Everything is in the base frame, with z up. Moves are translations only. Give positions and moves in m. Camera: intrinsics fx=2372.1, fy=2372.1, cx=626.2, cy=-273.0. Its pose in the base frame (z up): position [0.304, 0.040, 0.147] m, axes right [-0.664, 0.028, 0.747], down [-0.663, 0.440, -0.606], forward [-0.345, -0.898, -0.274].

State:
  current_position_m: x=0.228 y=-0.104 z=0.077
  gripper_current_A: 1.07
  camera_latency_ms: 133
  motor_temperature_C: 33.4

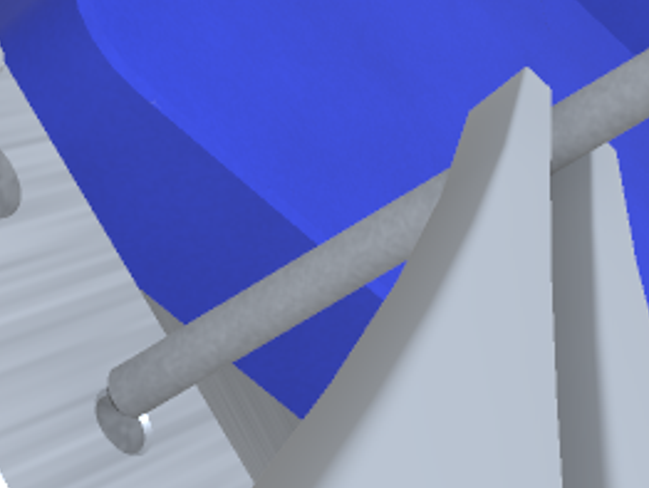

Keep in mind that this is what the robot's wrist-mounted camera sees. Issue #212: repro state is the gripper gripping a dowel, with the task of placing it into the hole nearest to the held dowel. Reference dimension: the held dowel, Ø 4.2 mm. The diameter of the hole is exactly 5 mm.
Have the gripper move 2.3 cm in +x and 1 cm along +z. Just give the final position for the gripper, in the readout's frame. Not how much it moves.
x=0.251 y=-0.104 z=0.087
